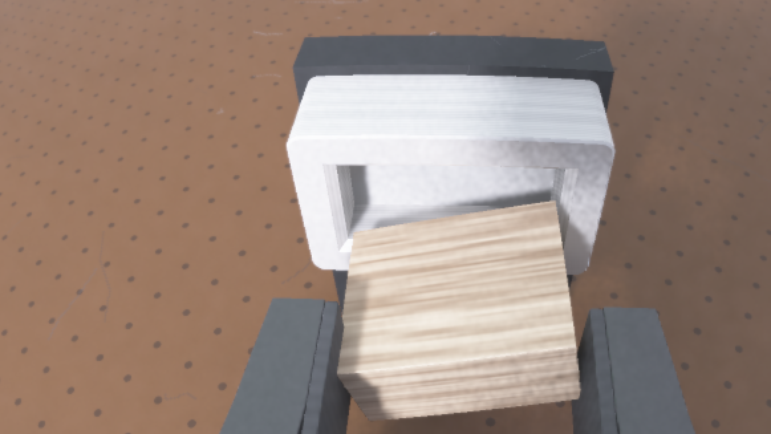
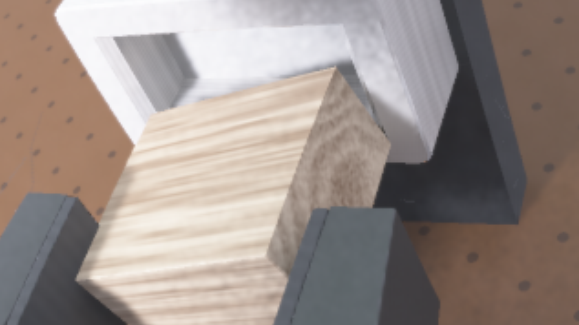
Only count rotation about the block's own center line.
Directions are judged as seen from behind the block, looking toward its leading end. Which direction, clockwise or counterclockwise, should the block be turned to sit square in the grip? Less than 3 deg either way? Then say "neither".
Clockwise

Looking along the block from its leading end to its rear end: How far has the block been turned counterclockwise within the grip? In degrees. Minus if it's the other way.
-13

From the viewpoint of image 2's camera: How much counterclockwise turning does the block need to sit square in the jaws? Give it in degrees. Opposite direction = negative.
-13

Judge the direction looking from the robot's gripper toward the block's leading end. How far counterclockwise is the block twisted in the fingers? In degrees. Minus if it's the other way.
+13
